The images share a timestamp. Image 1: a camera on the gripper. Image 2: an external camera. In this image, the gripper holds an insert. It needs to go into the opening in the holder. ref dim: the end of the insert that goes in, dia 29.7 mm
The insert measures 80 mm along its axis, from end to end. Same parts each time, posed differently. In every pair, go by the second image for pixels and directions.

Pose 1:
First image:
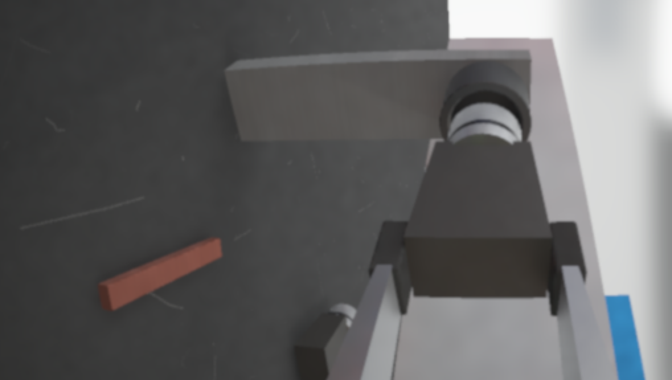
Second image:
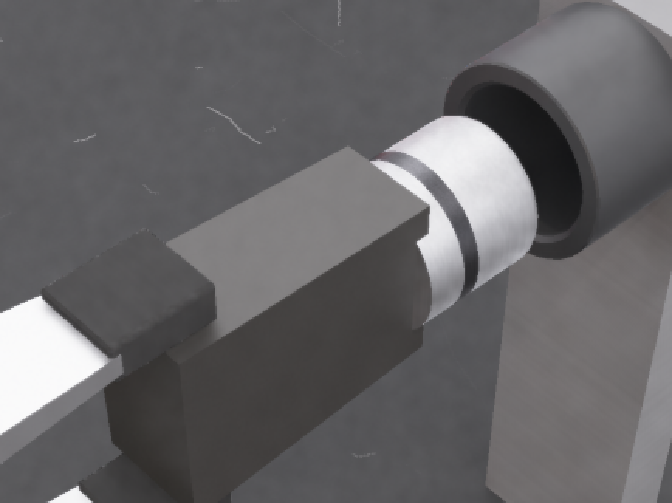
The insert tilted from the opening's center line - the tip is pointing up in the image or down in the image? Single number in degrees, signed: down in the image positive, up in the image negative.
0

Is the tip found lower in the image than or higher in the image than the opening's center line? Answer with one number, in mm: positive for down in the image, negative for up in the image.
0.0

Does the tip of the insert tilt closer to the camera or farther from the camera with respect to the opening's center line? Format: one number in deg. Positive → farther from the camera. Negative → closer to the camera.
0
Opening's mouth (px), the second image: (517, 164)
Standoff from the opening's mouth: 9.4 mm

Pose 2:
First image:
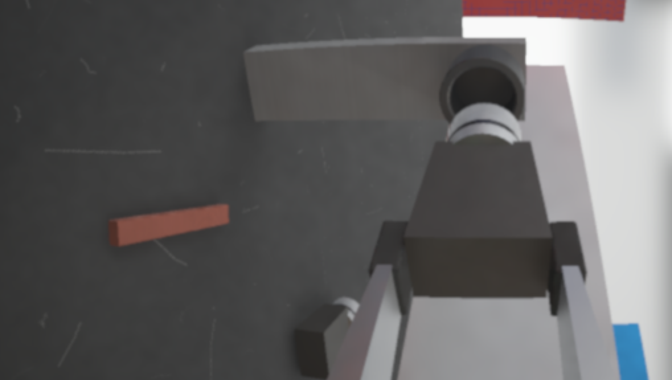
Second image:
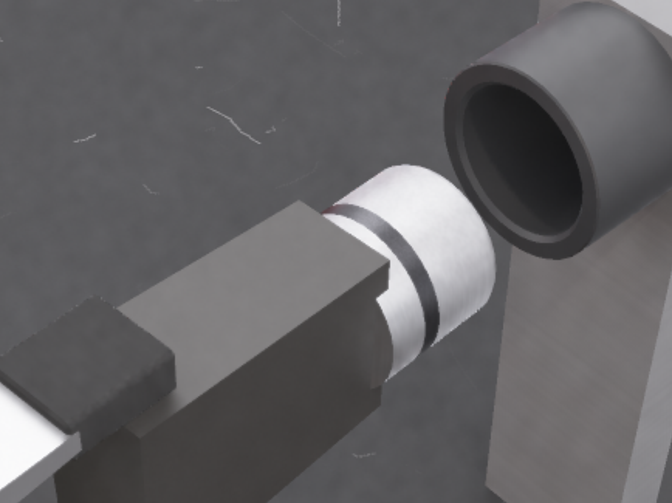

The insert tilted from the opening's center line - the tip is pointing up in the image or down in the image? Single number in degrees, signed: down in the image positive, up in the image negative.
-2

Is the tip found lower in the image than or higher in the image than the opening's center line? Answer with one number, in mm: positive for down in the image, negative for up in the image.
+3.0

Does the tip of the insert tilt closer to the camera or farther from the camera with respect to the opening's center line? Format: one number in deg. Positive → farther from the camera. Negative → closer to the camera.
+4
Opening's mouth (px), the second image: (517, 164)
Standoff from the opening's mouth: 27.5 mm

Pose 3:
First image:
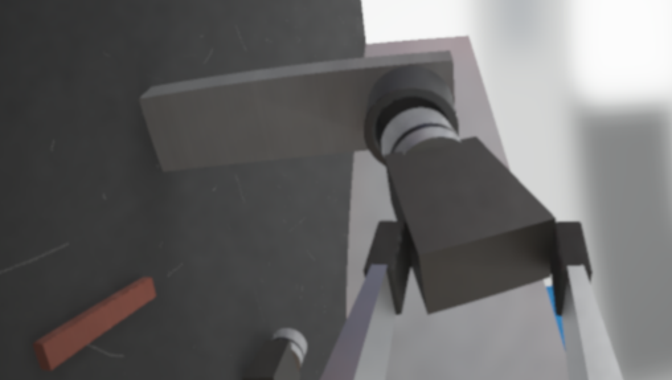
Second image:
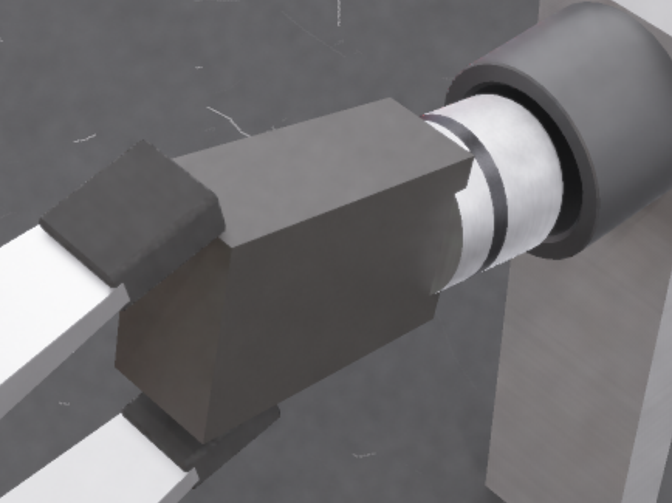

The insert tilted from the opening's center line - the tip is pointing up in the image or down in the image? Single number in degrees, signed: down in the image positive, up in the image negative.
+7

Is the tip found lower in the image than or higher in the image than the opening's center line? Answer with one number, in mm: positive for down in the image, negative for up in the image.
-0.1

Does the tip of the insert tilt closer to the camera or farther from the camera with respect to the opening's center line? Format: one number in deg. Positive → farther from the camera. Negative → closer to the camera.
+10
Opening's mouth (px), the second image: (517, 164)
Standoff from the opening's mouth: 5.2 mm
